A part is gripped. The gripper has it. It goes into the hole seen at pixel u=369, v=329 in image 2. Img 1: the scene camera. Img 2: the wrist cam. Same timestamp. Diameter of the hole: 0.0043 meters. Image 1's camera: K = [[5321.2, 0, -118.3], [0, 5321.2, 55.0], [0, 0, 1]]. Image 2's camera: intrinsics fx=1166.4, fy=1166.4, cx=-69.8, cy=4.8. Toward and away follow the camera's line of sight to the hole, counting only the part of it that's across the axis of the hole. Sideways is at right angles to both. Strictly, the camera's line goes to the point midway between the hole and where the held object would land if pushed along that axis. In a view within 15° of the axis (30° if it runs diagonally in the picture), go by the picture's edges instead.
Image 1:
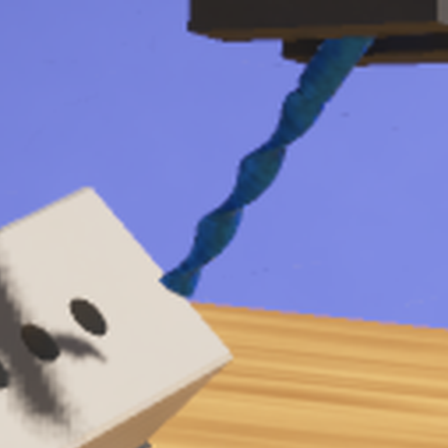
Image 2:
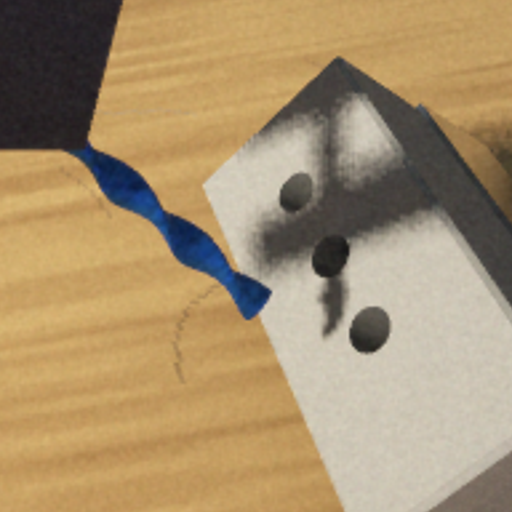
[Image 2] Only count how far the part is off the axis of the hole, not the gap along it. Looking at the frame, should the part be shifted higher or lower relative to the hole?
Higher
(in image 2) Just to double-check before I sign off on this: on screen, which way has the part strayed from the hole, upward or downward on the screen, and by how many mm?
Downward, 3 mm
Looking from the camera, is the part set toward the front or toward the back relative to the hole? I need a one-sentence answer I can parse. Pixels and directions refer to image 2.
It is set toward the back.
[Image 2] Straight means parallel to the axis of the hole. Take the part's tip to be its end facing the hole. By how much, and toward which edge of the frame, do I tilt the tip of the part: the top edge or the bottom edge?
11° toward the top edge
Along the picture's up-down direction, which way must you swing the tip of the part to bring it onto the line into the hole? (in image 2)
Upward
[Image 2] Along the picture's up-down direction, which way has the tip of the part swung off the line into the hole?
Downward
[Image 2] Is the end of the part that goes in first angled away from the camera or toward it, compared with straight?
toward
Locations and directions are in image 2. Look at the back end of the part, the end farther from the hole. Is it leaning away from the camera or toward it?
Away
